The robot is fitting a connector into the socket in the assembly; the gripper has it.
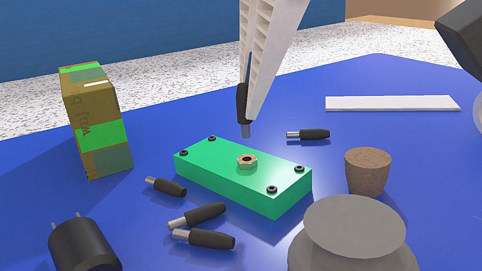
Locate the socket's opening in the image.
(246, 158)
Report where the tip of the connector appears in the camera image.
(245, 137)
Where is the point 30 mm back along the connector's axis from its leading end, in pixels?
(243, 91)
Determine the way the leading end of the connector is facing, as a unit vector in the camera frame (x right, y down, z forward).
[0.06, 0.87, 0.50]
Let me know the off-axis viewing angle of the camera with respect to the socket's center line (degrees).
61°
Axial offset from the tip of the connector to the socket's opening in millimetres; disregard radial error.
17.2 mm
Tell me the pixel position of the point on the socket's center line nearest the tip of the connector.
(244, 134)
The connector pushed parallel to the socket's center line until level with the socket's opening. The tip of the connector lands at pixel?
(248, 162)
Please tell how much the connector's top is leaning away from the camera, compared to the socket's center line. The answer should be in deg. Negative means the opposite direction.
-5
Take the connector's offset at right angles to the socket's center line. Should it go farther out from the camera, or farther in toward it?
Farther out from the camera, 4.5 mm.
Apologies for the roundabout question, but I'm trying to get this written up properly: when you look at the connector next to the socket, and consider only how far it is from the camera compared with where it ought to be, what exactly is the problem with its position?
It's too close to the camera
